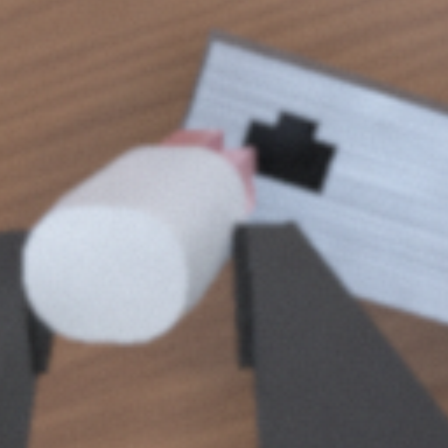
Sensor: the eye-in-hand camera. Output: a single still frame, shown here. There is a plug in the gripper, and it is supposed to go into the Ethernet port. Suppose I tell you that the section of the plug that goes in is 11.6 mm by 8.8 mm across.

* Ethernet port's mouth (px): x=286, y=157
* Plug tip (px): x=204, y=176
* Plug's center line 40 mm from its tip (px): x=109, y=270
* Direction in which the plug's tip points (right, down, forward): [0.21, -0.19, 0.96]
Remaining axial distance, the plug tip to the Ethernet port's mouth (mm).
Can't tell exactly from nearly end-on: probably 11 to 29 mm. A side view would settle it.
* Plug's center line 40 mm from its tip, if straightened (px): x=209, y=283
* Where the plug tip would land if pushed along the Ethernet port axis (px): x=202, y=140
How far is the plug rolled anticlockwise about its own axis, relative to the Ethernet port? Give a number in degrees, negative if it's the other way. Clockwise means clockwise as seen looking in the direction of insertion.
+20
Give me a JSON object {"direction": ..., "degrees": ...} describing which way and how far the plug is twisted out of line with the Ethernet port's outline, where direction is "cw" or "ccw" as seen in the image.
{"direction": "ccw", "degrees": 20}
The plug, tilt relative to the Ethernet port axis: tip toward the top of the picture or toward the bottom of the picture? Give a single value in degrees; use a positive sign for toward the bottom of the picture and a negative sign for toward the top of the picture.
+1
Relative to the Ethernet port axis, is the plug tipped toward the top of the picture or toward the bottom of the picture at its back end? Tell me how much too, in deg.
Up, 1°
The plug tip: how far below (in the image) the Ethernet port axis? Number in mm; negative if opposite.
-2.2
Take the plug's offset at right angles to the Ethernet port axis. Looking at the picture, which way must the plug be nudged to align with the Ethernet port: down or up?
Down
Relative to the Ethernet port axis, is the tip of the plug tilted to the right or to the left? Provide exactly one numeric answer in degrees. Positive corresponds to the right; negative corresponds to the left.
+12
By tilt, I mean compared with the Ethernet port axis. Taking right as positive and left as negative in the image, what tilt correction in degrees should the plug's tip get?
-12°
